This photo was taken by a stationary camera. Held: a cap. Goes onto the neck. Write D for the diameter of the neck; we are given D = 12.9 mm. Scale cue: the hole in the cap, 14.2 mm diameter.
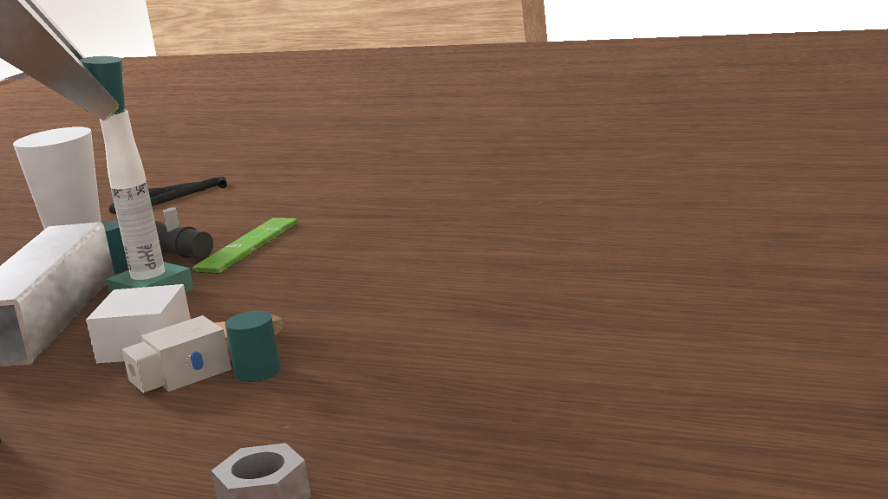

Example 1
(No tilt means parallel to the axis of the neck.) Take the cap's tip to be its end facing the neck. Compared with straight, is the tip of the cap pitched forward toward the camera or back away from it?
The tip is pitched back away from the camera.

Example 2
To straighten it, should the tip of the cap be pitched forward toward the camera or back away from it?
The tip should be pitched forward toward the camera.

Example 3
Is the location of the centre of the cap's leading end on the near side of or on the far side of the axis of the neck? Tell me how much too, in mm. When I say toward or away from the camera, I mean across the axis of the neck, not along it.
Unclear from this view: somewhere between 7.0 mm to the near side and 3.0 mm to the far side. A closer look or another angle would help.

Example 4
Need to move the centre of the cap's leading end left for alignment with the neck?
no

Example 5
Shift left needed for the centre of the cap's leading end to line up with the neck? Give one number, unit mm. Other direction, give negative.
-3.5

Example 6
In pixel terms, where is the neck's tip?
[113, 112]

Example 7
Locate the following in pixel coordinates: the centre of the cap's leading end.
[104, 108]

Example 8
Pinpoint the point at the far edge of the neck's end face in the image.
[112, 110]

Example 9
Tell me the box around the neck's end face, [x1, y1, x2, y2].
[98, 109, 127, 116]

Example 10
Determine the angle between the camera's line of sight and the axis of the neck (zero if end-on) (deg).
79°

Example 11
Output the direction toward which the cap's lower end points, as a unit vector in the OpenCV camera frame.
[-0.03, 0.94, 0.34]

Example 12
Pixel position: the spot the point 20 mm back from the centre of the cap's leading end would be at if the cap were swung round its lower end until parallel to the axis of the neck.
[95, 65]

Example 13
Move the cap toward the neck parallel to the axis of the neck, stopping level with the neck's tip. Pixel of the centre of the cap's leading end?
[105, 113]

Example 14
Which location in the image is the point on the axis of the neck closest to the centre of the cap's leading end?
[112, 108]
